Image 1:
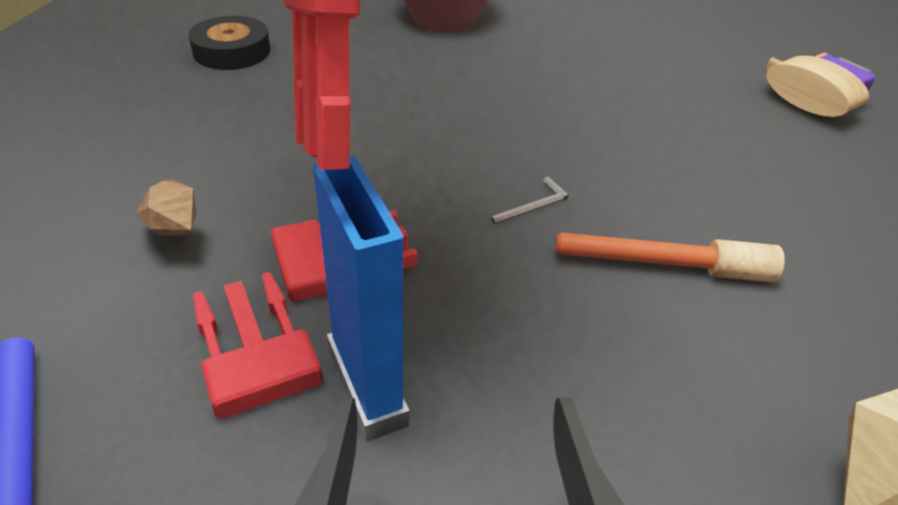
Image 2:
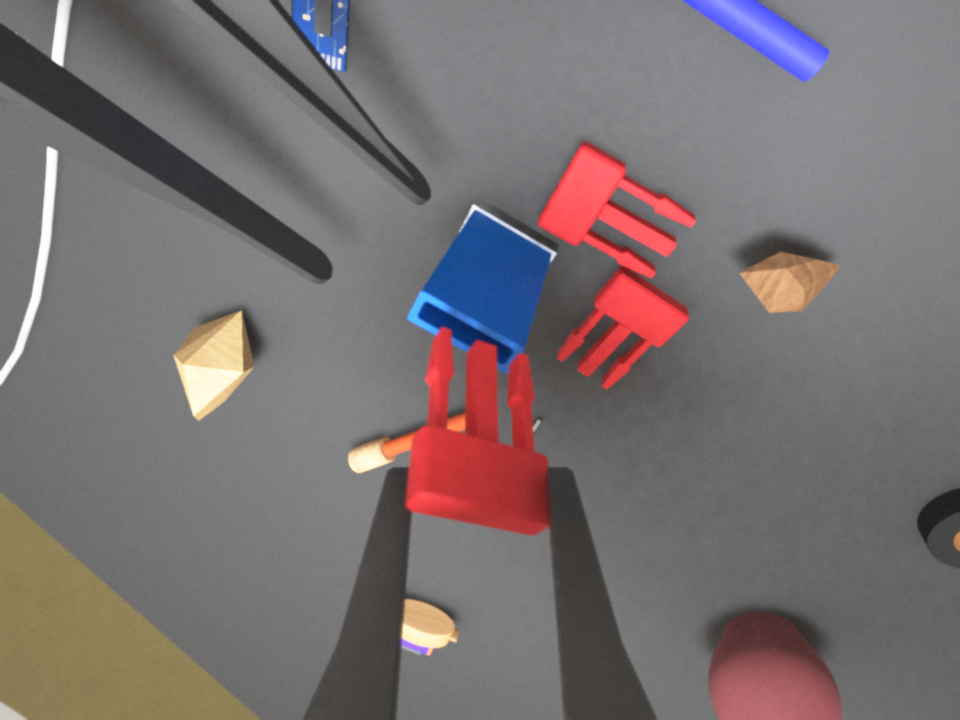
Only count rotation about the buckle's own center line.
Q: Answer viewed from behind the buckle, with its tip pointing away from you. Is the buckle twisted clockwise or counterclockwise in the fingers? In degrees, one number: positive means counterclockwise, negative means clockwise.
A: -27

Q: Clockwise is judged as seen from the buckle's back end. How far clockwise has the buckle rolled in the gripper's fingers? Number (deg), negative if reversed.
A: 27

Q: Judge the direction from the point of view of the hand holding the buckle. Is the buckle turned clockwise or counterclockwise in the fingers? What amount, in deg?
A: 27° clockwise

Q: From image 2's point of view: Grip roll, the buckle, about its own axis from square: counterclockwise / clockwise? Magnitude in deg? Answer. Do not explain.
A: 27° clockwise
